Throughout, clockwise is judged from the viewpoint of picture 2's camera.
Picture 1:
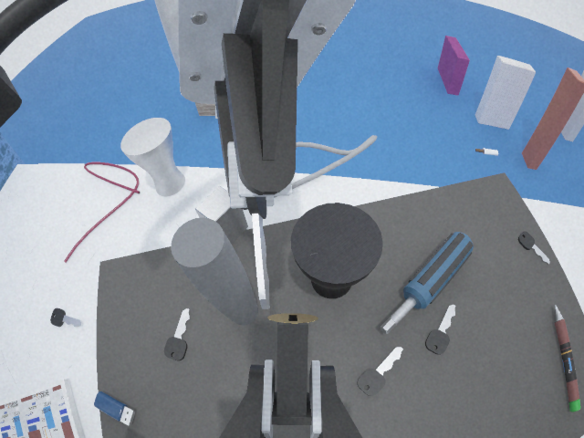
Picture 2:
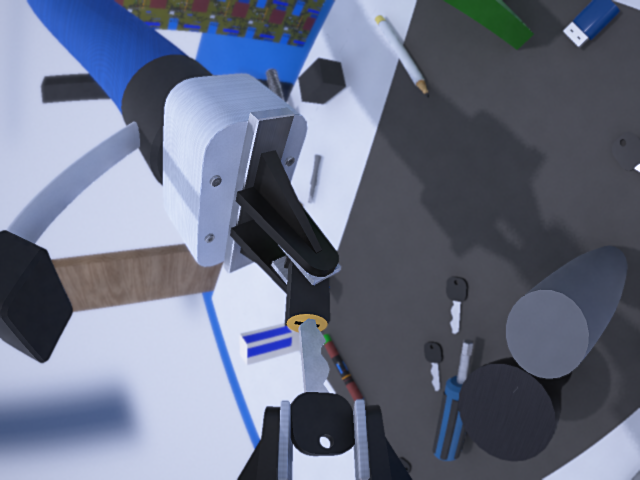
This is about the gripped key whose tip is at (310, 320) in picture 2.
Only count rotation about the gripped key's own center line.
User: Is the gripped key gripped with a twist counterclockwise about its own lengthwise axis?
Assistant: No
